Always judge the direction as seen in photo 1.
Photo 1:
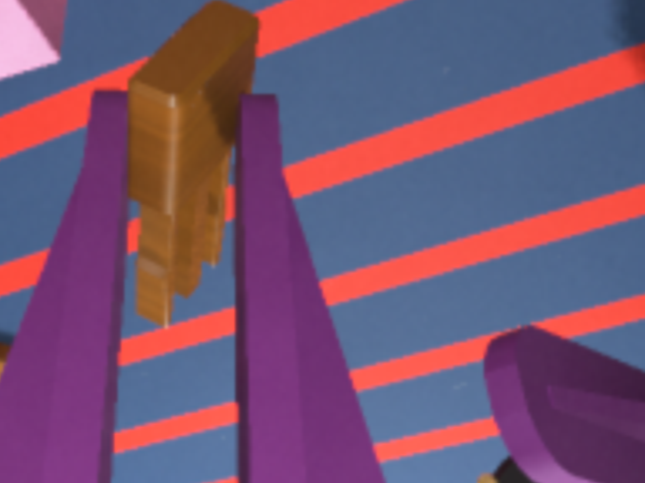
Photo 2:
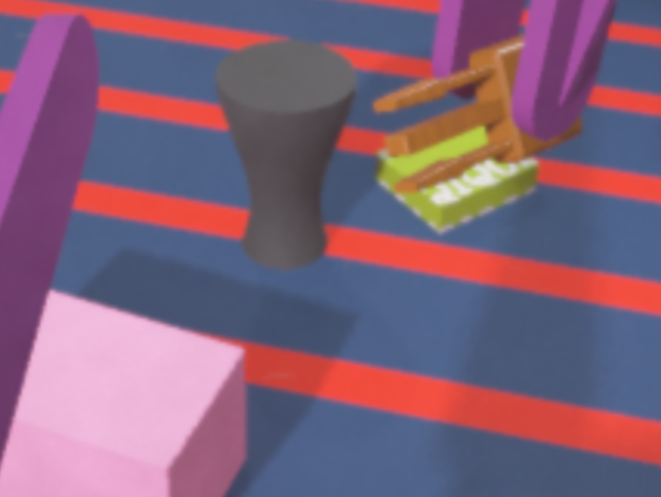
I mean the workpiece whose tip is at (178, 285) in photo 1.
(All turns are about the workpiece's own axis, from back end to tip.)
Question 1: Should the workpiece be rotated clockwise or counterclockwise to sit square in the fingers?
Counterclockwise
